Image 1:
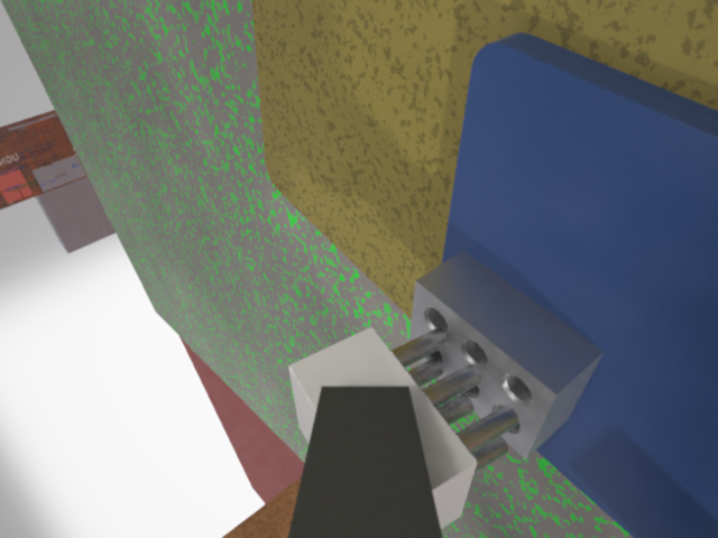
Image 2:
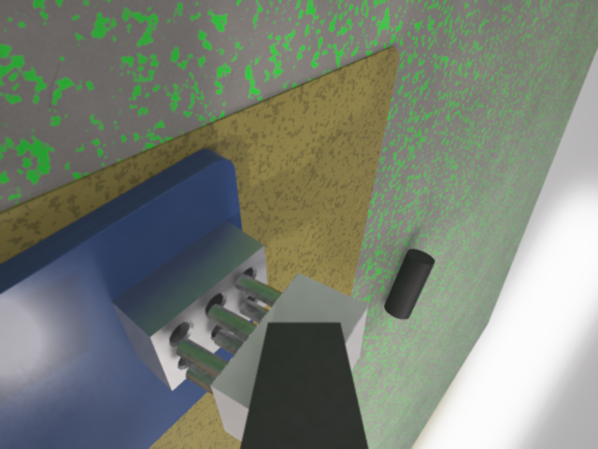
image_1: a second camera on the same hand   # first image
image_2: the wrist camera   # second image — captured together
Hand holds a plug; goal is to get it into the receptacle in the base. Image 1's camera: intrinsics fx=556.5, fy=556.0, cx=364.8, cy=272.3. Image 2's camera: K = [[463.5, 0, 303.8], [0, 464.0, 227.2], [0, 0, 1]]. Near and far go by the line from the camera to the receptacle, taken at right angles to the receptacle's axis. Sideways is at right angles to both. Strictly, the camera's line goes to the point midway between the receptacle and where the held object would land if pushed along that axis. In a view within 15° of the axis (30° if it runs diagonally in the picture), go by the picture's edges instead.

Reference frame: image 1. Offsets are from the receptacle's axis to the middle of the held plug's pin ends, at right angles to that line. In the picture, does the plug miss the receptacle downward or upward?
It misses downward in the picture.
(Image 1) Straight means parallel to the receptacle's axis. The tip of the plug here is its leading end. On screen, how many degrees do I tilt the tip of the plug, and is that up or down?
9°, up
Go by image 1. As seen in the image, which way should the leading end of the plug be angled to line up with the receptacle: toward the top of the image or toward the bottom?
top
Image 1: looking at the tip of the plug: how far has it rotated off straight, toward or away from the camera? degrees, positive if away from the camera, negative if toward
-3°
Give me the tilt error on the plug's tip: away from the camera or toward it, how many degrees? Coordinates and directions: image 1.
Toward the camera, 3°
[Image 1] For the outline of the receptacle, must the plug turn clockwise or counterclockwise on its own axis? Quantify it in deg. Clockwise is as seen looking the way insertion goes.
1 deg clockwise
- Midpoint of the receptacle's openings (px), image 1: (470, 369)
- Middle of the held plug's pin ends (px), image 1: (471, 388)
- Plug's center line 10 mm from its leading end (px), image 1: (435, 408)
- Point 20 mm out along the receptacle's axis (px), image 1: (406, 419)
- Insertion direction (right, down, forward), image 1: [0.77, -0.46, 0.45]
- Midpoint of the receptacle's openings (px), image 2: (218, 317)
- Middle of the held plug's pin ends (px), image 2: (216, 324)
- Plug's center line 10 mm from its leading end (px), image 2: (245, 341)
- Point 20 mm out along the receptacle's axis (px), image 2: (270, 358)
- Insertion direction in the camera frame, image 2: [-0.77, -0.46, 0.45]
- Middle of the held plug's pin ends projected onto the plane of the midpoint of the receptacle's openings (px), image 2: (210, 319)
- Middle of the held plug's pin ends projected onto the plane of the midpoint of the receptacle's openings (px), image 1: (478, 382)
